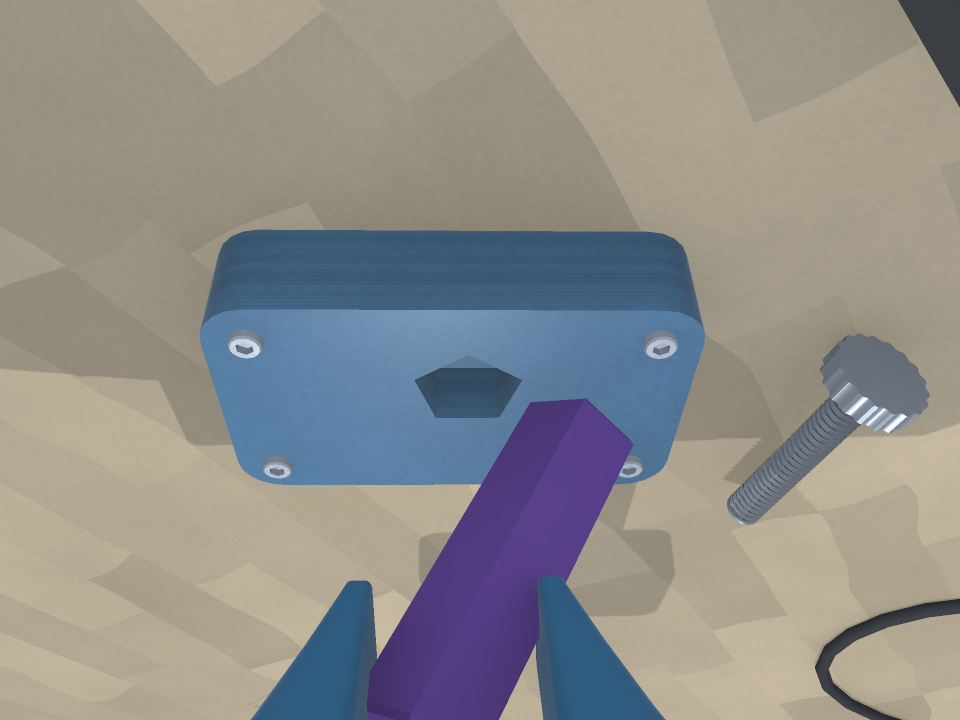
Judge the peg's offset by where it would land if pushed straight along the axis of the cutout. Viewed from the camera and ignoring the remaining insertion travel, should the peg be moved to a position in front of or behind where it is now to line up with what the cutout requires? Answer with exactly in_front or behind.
behind
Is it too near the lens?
Yes
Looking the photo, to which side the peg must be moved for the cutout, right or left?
Left
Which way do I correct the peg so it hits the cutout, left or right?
left
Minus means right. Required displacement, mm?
13.9 mm
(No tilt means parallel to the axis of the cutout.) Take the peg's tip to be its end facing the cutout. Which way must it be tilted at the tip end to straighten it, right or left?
left
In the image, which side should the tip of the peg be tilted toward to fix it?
Left
